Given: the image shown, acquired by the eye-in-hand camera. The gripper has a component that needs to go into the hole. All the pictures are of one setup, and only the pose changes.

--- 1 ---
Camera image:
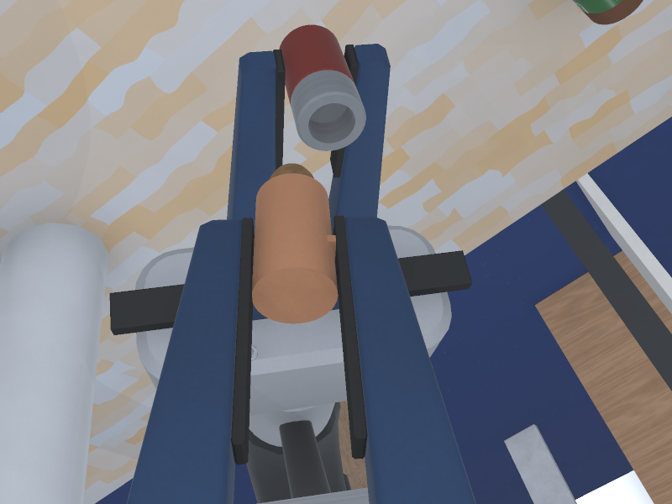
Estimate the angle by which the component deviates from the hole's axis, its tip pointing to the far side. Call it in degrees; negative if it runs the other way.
2
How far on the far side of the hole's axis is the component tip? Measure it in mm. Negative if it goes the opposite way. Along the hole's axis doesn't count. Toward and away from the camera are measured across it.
3.7
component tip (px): (291, 177)
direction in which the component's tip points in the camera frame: [-0.06, -0.71, 0.70]

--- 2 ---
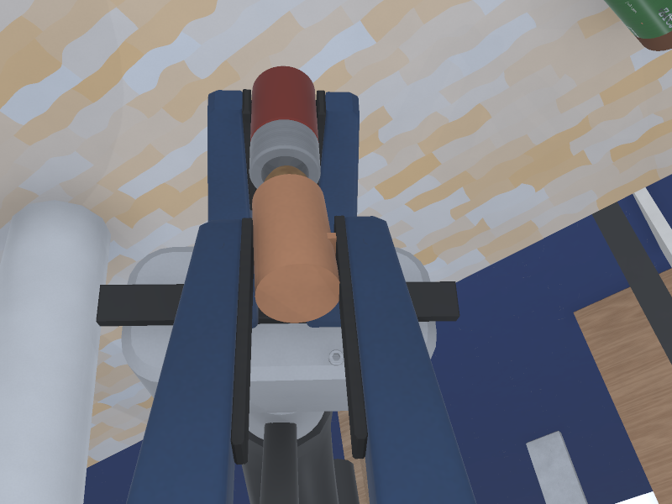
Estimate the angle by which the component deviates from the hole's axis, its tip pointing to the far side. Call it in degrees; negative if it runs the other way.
5
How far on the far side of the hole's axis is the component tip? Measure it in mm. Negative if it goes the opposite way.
0.1
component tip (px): (285, 180)
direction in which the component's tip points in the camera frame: [-0.12, -0.69, 0.72]

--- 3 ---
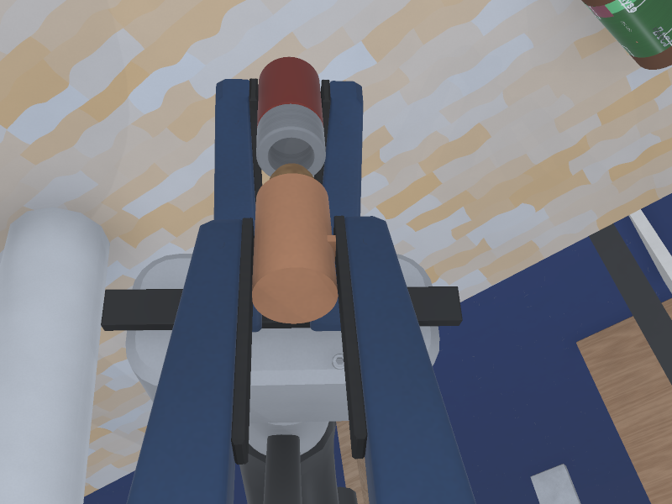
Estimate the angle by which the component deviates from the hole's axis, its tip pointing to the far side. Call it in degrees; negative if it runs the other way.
0
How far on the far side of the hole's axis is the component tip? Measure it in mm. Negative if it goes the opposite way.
0.0
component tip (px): (291, 177)
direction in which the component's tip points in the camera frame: [-0.06, -0.71, 0.70]

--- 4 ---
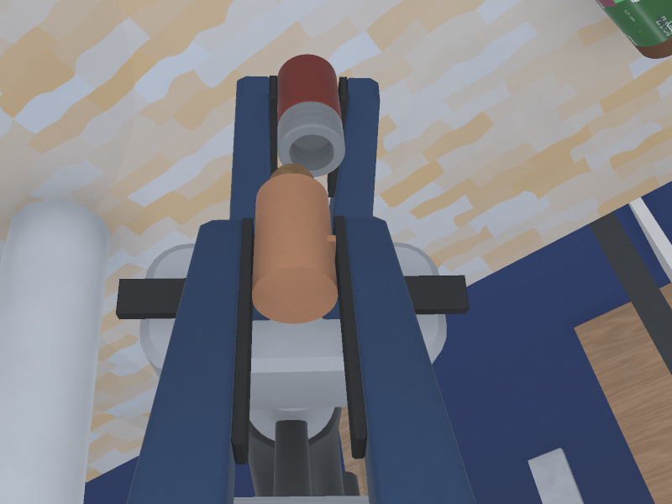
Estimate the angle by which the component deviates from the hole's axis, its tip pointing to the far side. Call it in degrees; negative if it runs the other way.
1
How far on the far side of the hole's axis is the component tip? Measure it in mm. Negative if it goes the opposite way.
-2.0
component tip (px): (291, 177)
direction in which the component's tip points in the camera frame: [-0.06, -0.71, 0.70]

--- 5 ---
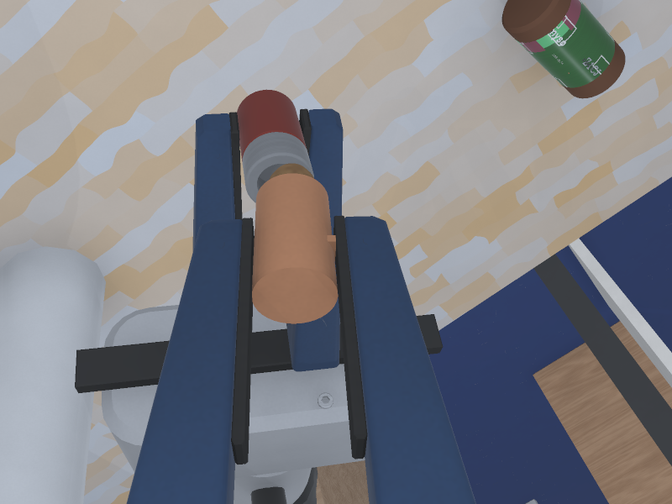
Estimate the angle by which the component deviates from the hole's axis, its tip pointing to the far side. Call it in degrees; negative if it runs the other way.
-4
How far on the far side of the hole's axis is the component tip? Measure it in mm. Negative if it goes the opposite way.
-3.0
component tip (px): (291, 177)
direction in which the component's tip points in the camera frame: [-0.06, -0.71, 0.70]

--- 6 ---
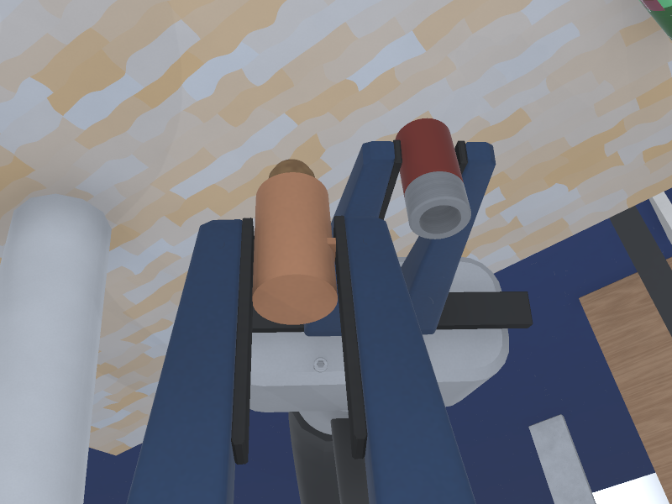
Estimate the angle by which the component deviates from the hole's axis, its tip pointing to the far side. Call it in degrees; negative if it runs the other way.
0
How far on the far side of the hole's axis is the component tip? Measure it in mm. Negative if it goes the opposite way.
-21.5
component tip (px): (291, 172)
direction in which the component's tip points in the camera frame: [-0.06, -0.76, 0.64]

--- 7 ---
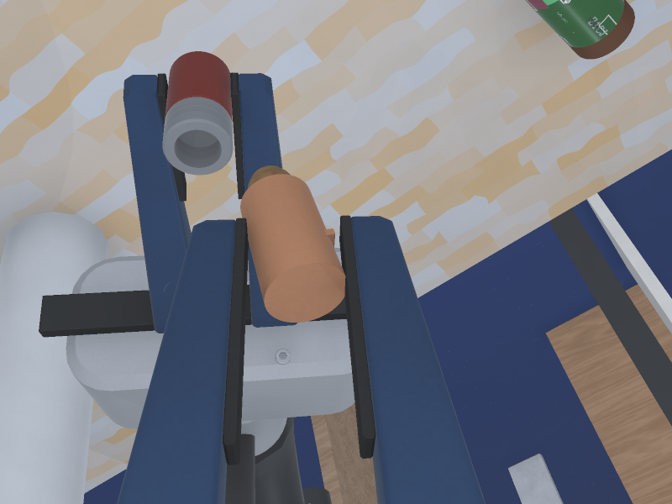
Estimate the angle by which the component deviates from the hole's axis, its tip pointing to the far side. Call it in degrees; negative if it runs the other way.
1
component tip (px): (268, 180)
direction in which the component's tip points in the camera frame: [-0.27, -0.68, 0.68]

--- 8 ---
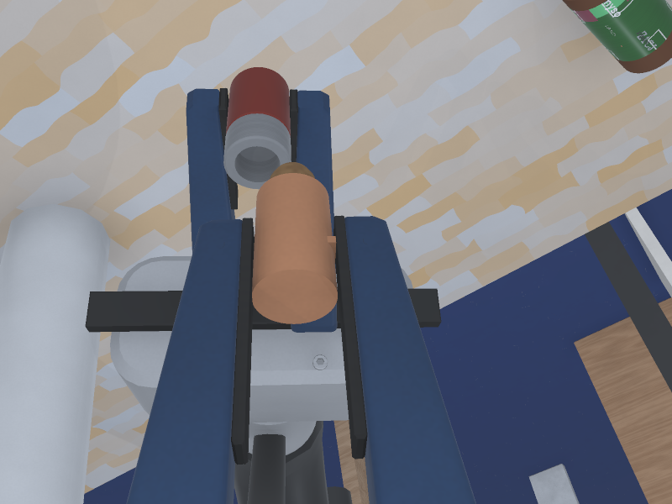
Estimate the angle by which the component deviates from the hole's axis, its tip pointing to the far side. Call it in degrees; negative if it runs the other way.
-1
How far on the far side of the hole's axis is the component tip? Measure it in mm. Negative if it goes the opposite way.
-4.1
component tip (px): (292, 176)
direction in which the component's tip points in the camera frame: [-0.06, -0.73, 0.68]
